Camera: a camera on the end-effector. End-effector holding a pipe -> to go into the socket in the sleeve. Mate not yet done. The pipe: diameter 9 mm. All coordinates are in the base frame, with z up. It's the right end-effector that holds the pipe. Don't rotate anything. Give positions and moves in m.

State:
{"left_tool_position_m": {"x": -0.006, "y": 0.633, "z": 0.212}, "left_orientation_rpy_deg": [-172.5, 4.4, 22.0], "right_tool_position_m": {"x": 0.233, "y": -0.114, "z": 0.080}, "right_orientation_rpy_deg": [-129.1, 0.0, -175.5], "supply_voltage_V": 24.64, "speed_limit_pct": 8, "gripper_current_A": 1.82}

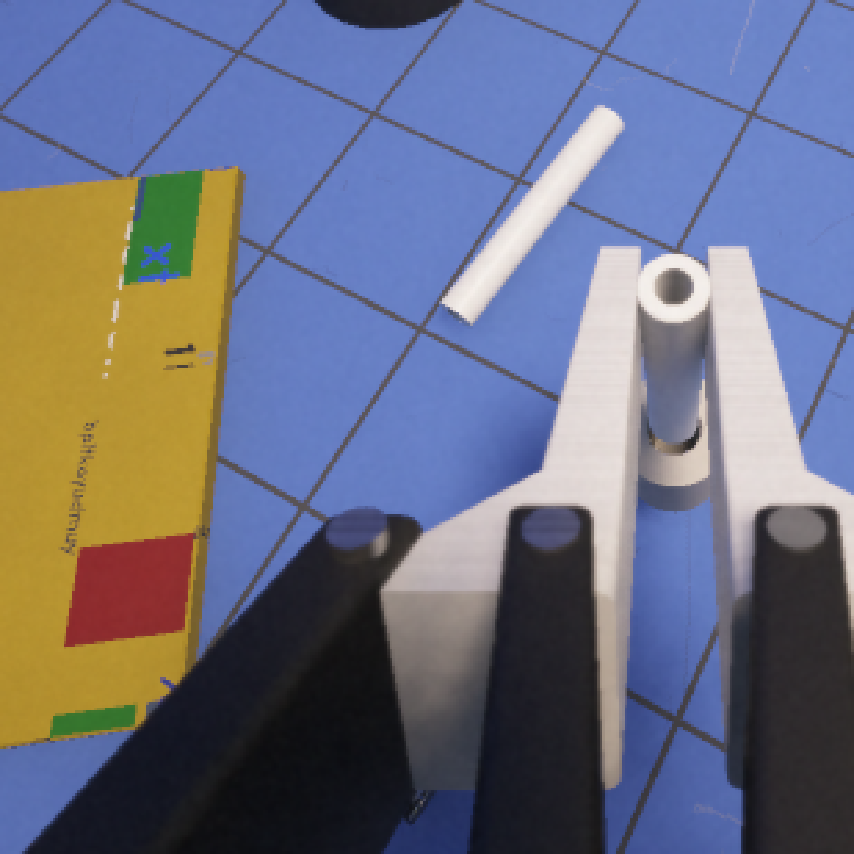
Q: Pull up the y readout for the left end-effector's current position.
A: 0.633 m
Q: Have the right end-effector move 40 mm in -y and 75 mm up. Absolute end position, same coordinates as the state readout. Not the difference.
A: {"x": 0.233, "y": -0.154, "z": 0.155}
